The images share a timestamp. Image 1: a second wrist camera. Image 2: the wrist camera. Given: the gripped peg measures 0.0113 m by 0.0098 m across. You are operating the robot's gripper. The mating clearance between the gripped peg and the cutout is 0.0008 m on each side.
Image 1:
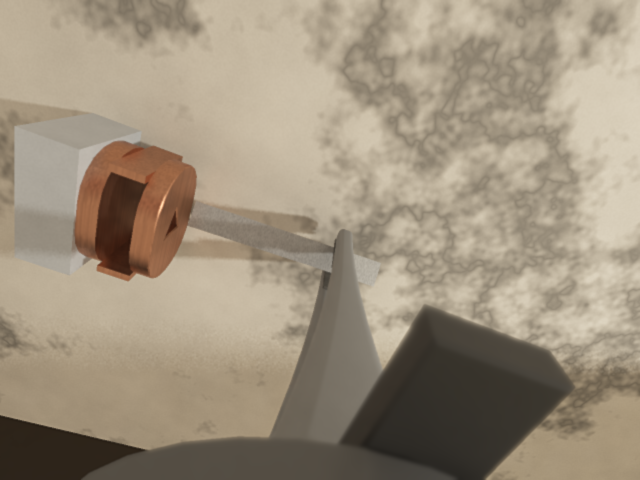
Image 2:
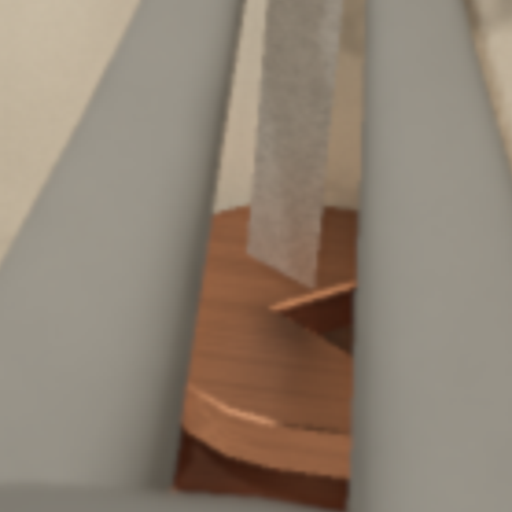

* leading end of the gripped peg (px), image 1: (193, 214)
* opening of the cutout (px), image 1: (173, 224)
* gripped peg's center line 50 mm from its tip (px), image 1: (301, 250)
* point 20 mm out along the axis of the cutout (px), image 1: (217, 240)
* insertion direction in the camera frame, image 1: [-0.94, -0.34, -0.09]
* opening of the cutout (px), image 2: (332, 314)
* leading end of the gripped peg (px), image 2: (292, 258)
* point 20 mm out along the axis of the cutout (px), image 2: (345, 204)
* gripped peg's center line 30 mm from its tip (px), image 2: (309, 79)
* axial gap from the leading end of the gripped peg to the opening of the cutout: 6.3 mm
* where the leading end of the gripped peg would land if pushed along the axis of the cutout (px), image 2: (289, 292)
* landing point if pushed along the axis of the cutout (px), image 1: (178, 209)

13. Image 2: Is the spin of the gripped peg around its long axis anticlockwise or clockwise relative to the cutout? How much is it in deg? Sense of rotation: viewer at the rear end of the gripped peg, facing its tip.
anticlockwise, 1°

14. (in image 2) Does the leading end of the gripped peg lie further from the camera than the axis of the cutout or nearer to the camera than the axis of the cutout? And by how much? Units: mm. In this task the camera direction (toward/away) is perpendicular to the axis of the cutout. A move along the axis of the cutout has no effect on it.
further, 3.0 mm

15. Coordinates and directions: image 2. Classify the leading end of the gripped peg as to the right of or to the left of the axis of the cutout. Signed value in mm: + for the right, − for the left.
-6.5

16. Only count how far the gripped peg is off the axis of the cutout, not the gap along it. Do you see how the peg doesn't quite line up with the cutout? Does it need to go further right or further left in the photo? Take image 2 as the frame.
It needs to go further right.

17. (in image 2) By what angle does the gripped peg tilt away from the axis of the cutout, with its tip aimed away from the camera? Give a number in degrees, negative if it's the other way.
-3

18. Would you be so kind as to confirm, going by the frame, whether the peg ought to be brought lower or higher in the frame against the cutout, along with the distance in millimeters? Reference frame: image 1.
Lower, 7.2 mm
